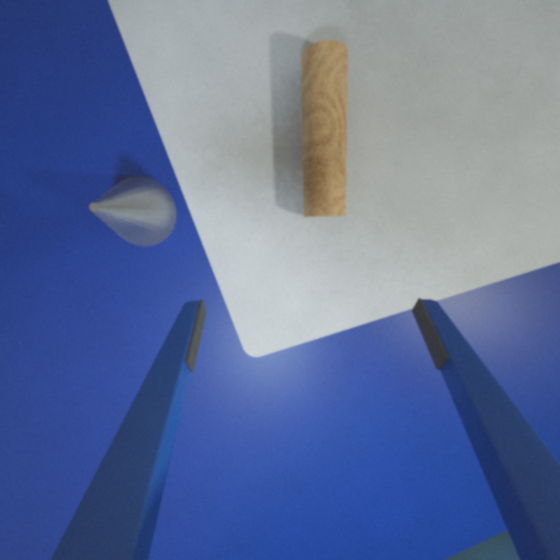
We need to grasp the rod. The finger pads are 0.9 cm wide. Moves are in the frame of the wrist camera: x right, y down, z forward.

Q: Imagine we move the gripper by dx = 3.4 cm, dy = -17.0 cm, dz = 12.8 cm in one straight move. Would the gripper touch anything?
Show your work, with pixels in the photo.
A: Path of the gripper's tip: (309, 304) to (331, 111)
Height above the table: 14.1 cm to -1.7 cm
After 19.0 cm, a finger hits the table at (385, 128).
Answer: Yes.
